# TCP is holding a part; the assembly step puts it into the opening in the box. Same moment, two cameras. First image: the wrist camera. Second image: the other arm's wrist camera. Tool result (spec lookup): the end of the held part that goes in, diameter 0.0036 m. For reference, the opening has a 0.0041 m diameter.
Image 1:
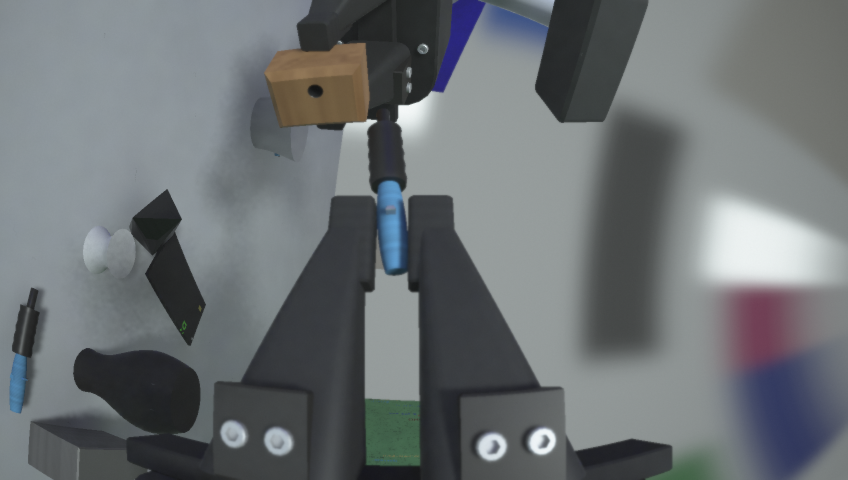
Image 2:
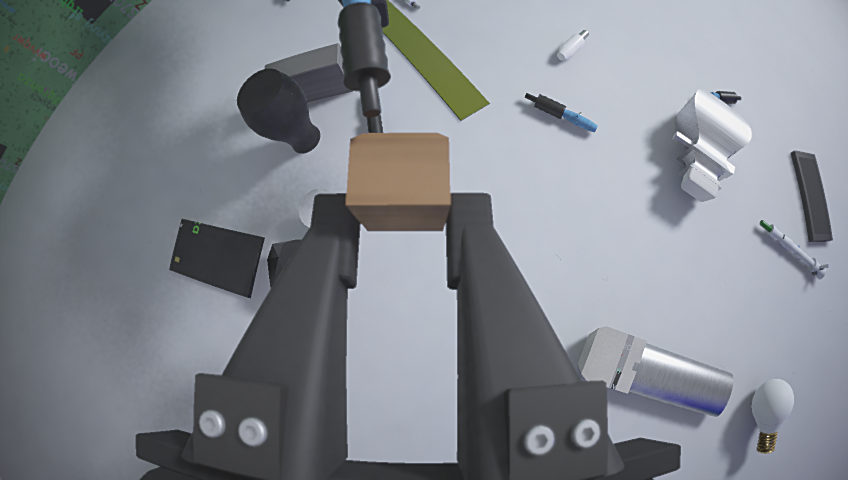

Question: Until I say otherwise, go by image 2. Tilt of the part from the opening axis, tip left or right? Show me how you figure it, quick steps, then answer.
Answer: Tip at (372, 113)
20 mm back along its center line: (360, 32)
If it were straight, that would be at (378, 34)
The difference has a component of 17.1 px left
At about 4.72 px/mm, that's 17.1 / 4.72 = 3.6 mm
Its tail end leans asin(3.6 / 20) = 10° that way, so its tip points right
Answer: Right
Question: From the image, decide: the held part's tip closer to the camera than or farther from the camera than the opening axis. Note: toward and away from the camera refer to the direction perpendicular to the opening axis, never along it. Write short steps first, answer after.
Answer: Image 2: tip at (372, 113), opening at (417, 152)
Image 1: tip at (383, 112), opening at (315, 91)
Let g be the gap along the axis, d the offset away from image 2's camera, and s the offset to the right in image 2
s ≈ -9.6 mm
In image 2 it looks 7.5 mm out along the axis: 0.92 g - 0.39 d - 0.02 s = 7.5
In image 1 it looks 19.8 mm across the axis (right is positive): -0.86 d - 0.51 s = 19.8
Solving: g = 0.6 mm, d = -17.3 mm
Answer: Closer
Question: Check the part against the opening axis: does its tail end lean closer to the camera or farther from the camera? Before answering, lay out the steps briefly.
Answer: Tip at (372, 113)
20 mm back along its center line: (360, 32)
If it were straight, that would be at (378, 34)
The difference has a component of 4.0 px closer to the camera
At about 3.02 px/mm, that's 4.0 / 3.02 = 1.3 mm
Its tail end leans asin(1.3 / 20) = 4° that way, so its tip points farther from the camera
Answer: Closer
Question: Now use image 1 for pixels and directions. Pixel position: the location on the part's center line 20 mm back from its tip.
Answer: (387, 169)
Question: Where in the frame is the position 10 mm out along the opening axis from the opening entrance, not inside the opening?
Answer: (308, 111)
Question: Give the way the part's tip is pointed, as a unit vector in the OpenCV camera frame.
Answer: [-0.12, -0.90, 0.41]
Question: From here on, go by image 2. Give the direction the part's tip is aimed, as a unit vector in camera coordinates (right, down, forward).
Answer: [0.18, 0.98, -0.08]
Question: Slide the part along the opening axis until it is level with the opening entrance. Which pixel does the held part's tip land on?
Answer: (372, 115)
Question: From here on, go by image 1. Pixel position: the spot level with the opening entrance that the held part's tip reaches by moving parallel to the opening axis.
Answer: (383, 111)
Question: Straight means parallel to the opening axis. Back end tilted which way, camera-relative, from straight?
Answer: Away from the camera.
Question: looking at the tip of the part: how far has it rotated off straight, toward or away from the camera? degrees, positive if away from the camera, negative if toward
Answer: -8°
